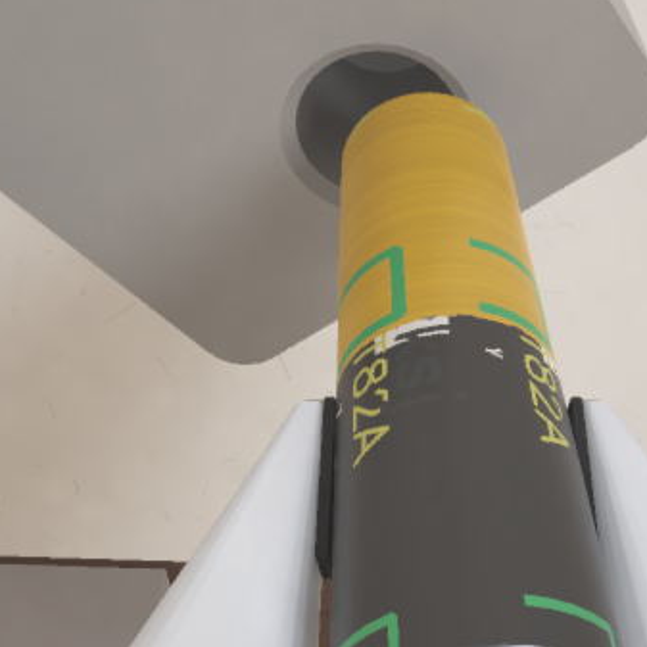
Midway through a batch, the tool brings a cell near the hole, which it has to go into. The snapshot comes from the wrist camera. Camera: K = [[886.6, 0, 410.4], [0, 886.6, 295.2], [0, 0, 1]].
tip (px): (424, 165)
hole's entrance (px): (377, 135)
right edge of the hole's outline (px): (461, 137)
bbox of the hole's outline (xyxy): [294, 58, 461, 203]
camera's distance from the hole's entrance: 12.3 cm
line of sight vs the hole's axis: 31°
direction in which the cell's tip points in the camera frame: [-0.05, -0.66, 0.75]
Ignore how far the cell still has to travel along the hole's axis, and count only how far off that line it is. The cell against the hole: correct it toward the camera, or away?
away
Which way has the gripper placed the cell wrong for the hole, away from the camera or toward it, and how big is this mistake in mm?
Toward the camera, 1.3 mm.
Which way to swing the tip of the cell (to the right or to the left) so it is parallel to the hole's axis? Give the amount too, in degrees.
right, 3°
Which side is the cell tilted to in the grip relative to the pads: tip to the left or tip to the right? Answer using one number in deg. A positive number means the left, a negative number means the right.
3
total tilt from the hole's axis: 3°
